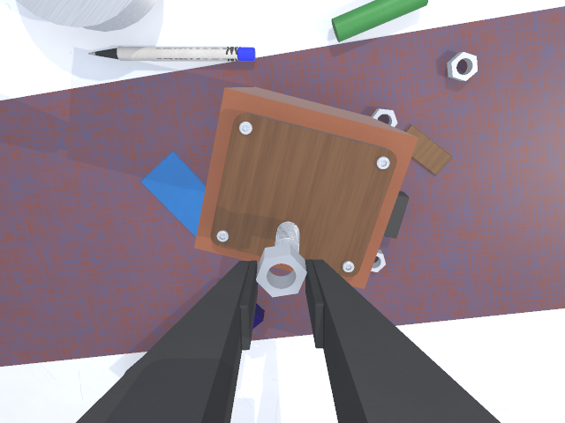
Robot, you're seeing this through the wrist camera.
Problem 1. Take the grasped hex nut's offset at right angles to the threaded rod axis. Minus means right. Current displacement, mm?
2 mm

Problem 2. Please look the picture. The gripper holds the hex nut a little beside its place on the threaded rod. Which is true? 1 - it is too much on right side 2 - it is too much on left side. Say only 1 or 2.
2

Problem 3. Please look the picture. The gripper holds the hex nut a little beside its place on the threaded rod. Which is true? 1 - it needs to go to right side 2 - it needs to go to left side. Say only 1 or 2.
1

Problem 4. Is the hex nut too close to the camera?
No.
